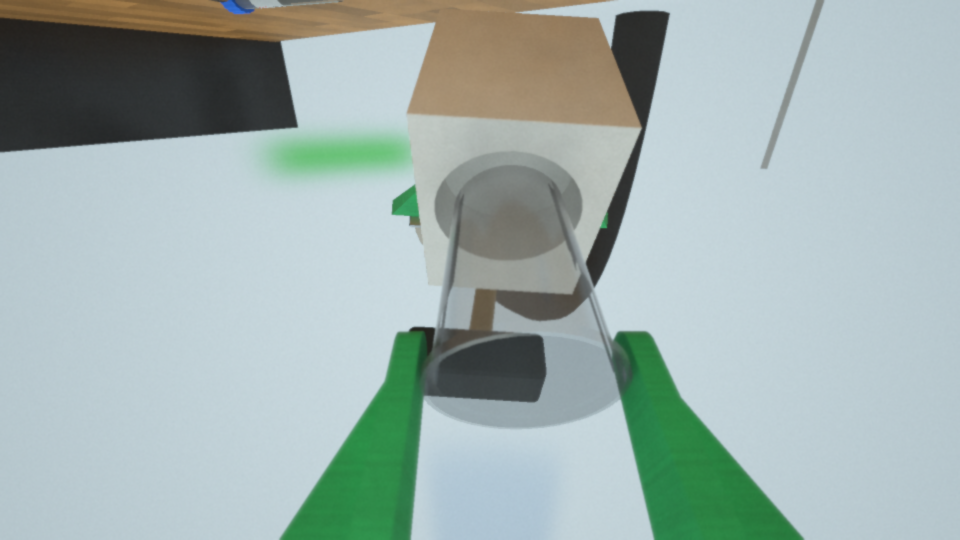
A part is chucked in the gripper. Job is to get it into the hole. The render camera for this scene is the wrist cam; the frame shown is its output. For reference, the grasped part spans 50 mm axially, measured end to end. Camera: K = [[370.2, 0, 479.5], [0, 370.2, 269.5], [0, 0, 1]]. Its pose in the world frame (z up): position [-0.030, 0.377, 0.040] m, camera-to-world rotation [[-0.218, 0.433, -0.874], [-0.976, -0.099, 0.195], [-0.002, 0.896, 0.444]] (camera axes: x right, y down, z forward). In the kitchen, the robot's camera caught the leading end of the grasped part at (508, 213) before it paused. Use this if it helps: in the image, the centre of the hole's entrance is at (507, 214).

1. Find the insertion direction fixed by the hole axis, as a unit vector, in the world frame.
[-0.89, 0.15, -0.44]
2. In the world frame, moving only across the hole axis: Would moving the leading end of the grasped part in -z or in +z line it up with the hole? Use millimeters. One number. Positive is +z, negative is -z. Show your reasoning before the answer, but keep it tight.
Move right ≈ -0.2 mm, along [-0.15, -0.99, -0.03]
Move away from the camera ≈ 3.2 mm, along [-0.44, 0.04, 0.90]
z: -0.2 × -0.03 + 3.2 × 0.9 = 2.9 mm
Answer: +2.9
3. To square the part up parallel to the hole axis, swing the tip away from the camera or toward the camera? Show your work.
If it were straight, the part would be seen about 44° from end-on
It's seen about 38° from end-on
Its tail end leans 44 - 38 = 6° toward the camera, so its tip points away from the camera
Answer: Toward
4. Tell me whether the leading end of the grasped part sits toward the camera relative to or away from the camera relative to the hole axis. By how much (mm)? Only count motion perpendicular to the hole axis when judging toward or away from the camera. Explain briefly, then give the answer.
Tip at (508, 213), hole at (507, 214)
Gap along the axis ≈ 3.0 mm
Pushed straight in, it lands at (508, 206)
Its miss has a component of 8.5 px toward the camera
Scale that way ≈ 2.66 px/mm
Offset = 8.5 / 2.66 = 3.2 mm
Answer: Toward, 3.2 mm
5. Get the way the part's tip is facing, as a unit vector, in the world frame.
[-0.91, 0.21, -0.35]
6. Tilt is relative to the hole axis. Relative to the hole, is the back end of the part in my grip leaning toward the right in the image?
Yes
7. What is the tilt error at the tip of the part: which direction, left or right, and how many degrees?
Left, 3°
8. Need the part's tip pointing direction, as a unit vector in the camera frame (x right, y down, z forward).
[0.00, -0.73, 0.69]
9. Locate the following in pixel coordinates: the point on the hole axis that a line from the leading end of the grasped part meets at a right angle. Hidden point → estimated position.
(507, 222)
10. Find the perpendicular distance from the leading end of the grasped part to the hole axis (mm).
3.2 mm
